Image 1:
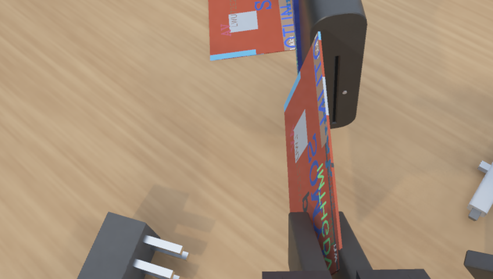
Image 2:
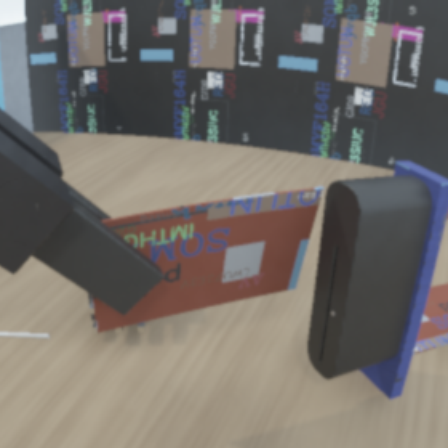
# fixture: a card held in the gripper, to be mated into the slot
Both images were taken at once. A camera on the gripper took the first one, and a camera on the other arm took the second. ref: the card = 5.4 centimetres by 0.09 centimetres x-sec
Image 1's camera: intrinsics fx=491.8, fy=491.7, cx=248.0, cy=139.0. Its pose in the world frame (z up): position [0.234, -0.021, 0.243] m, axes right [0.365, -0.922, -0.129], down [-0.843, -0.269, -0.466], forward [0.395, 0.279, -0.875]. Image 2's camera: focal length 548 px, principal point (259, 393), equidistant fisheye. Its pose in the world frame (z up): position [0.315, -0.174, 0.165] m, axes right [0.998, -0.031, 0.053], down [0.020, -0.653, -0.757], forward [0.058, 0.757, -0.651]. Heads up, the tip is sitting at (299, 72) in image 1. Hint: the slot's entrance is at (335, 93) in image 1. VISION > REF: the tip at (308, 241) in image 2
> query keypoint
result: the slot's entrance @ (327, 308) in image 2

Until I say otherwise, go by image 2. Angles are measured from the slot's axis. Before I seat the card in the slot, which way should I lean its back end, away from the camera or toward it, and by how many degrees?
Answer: Toward the camera, by 5 degrees.
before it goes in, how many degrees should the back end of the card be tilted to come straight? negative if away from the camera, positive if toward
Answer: +5°
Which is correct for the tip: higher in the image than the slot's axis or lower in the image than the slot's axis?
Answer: higher
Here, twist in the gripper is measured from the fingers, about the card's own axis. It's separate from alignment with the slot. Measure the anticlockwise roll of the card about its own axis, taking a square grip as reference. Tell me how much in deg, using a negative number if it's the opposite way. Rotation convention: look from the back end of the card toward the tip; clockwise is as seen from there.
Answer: -10
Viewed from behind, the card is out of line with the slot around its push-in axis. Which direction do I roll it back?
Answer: Counterclockwise
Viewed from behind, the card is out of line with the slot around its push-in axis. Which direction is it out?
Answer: Clockwise
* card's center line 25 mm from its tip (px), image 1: (303, 125)
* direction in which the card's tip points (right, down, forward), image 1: [-0.02, -0.90, 0.45]
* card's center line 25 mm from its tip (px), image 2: (250, 251)
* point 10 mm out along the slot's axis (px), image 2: (306, 313)
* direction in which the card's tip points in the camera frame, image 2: [0.91, -0.25, 0.32]
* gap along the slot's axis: 2 mm
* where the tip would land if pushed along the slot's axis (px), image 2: (311, 241)
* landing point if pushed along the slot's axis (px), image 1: (299, 69)
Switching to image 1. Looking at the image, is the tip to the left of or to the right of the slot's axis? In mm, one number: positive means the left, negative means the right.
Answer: 13
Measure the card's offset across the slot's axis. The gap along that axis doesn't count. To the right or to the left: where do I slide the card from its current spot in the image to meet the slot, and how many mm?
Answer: To the right, 13 mm
